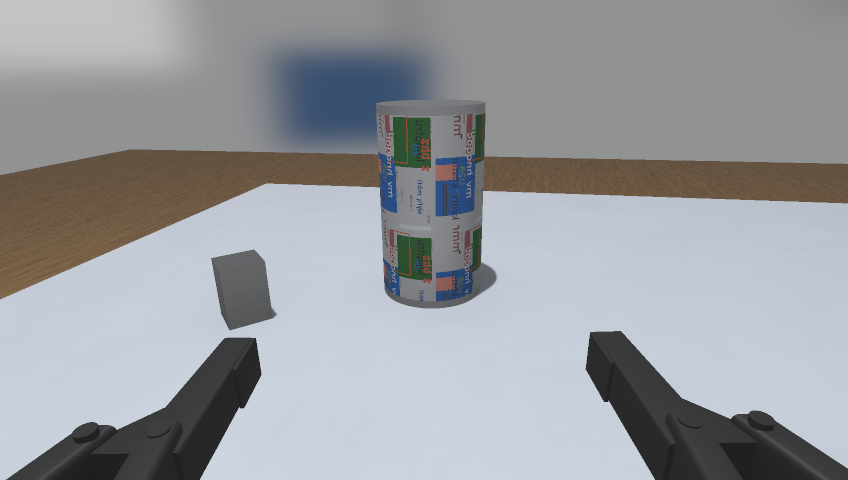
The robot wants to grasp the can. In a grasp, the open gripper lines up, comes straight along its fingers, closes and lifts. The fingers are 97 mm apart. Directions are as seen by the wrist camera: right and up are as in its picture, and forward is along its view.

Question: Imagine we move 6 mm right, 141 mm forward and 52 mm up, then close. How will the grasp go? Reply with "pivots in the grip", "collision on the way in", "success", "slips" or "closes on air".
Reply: slips
